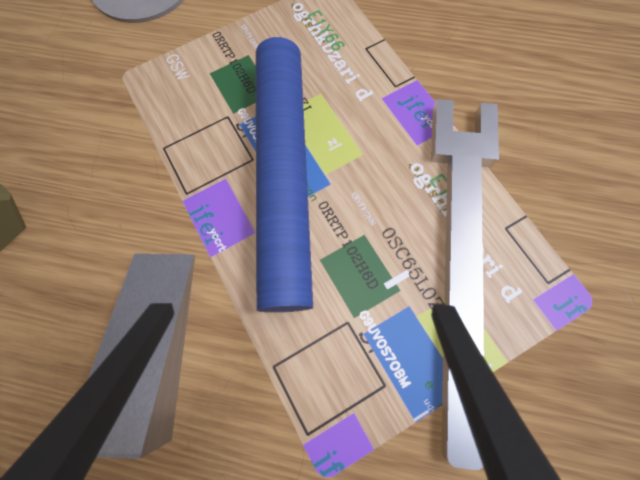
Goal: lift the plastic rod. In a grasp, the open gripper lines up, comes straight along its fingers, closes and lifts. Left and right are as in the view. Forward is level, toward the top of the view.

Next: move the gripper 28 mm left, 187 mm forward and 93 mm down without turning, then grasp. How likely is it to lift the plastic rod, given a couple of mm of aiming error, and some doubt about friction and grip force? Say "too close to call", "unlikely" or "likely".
unlikely
